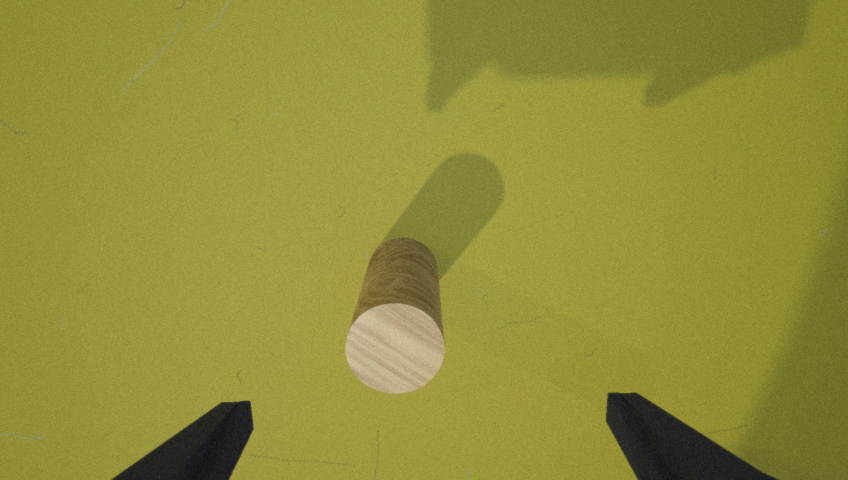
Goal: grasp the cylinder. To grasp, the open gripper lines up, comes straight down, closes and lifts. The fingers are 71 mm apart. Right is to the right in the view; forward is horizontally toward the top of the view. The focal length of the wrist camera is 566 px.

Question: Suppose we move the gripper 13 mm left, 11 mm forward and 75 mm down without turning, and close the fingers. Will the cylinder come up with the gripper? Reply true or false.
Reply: false

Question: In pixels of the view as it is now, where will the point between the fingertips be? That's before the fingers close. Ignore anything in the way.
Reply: [386, 251]

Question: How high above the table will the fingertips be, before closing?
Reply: 42 mm
